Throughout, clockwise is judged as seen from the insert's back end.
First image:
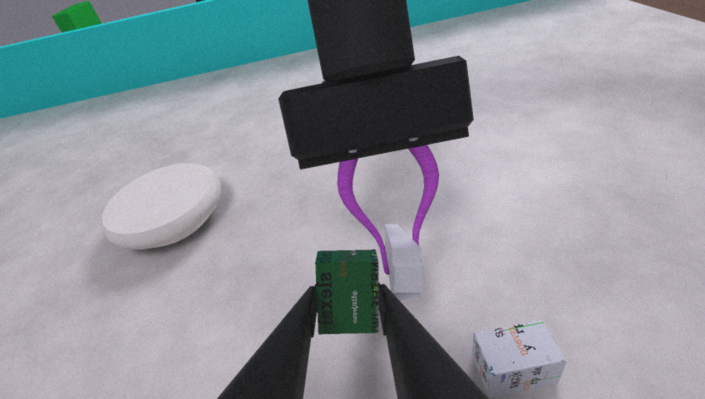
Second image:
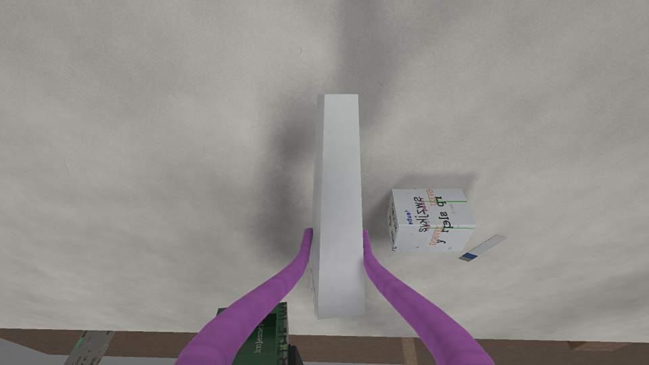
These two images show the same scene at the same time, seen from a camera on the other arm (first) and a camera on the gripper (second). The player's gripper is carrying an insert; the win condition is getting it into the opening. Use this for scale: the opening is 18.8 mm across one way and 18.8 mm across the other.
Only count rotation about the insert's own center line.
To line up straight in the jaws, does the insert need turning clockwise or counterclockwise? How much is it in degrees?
Clockwise, 10°

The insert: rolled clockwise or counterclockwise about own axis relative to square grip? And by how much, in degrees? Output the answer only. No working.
Counterclockwise, 10°
